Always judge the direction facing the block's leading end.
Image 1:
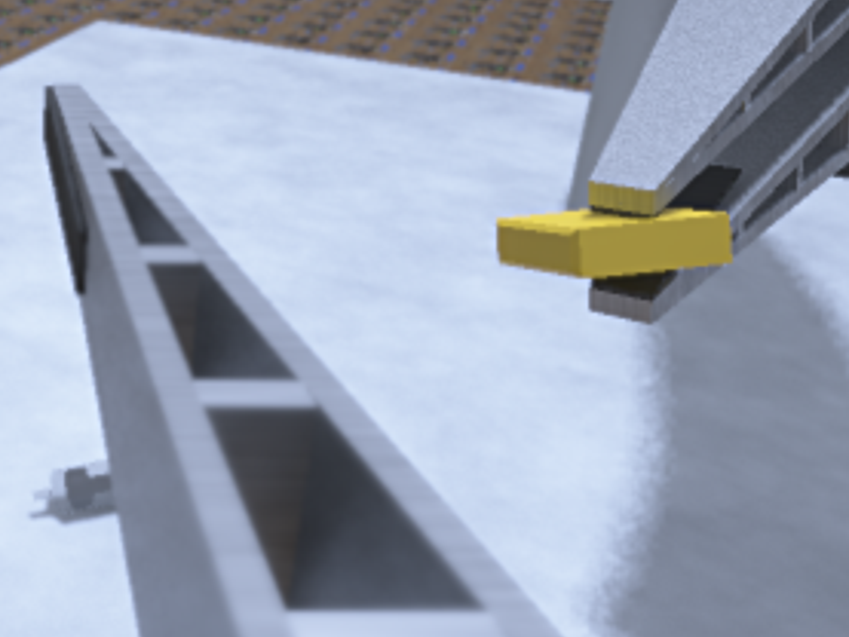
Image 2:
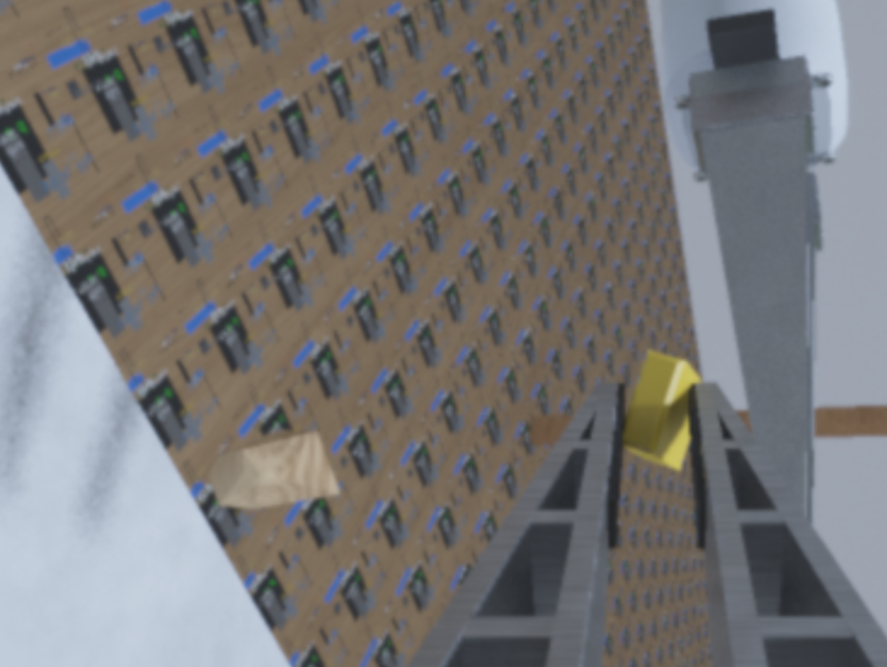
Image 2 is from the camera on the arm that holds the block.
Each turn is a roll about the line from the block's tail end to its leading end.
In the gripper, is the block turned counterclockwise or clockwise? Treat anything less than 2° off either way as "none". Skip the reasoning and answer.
counterclockwise
